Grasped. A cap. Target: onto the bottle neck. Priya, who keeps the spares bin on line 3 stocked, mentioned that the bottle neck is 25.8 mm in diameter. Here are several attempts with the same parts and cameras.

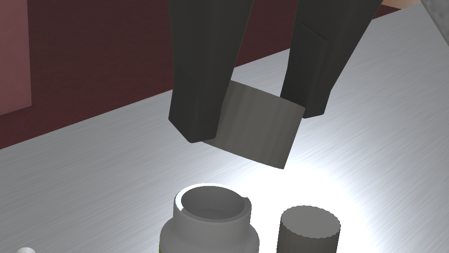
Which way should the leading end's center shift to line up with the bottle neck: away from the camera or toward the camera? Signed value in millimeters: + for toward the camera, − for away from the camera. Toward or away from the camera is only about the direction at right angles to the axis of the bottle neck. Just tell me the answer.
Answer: 5
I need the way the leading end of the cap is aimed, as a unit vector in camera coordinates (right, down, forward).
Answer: [-0.33, 0.94, 0.02]
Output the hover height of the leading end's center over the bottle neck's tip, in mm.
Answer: 16 mm

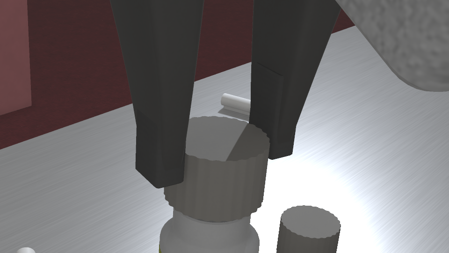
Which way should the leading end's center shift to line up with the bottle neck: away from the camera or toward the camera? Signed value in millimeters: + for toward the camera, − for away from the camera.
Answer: 0
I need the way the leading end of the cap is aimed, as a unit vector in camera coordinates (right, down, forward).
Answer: [-0.08, 0.91, 0.42]
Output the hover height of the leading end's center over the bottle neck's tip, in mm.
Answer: 3 mm

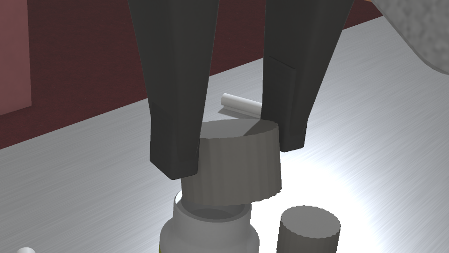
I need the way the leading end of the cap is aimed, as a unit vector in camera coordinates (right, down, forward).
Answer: [0.07, 0.98, 0.18]
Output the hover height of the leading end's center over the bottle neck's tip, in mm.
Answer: 5 mm

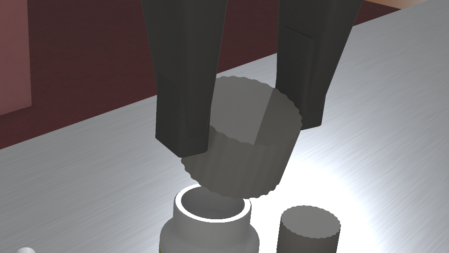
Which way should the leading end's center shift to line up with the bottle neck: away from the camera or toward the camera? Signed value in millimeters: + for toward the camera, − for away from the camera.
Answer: -6
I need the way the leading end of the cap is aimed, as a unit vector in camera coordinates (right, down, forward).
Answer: [-0.24, 0.76, 0.60]
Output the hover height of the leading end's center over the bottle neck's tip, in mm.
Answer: 18 mm

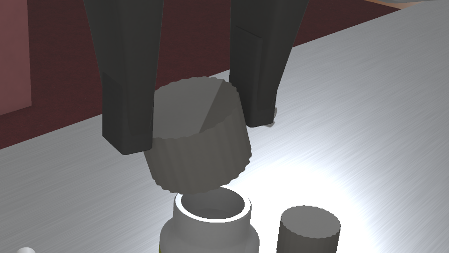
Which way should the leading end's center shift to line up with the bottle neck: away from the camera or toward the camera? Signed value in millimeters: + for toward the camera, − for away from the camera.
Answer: -2
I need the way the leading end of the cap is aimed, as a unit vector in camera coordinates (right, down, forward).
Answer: [0.20, 0.80, 0.56]
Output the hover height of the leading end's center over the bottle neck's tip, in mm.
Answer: 16 mm

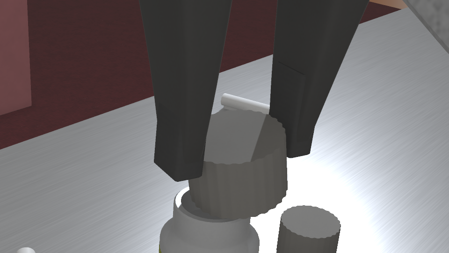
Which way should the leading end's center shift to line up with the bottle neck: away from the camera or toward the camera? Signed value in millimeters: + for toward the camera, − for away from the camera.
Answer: 4
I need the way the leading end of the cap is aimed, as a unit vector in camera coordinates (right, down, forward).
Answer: [0.08, 0.85, 0.52]
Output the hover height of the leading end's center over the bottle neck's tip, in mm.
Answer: 4 mm

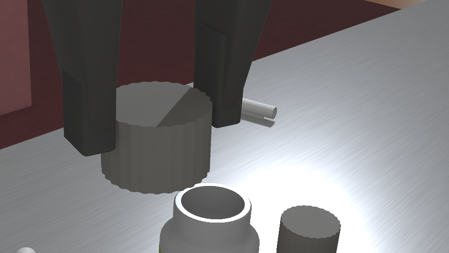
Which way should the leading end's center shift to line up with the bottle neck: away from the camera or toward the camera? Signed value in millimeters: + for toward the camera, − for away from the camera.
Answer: -11
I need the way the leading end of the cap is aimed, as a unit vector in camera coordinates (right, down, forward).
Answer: [-0.04, 0.90, 0.44]
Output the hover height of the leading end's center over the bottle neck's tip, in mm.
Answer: 18 mm
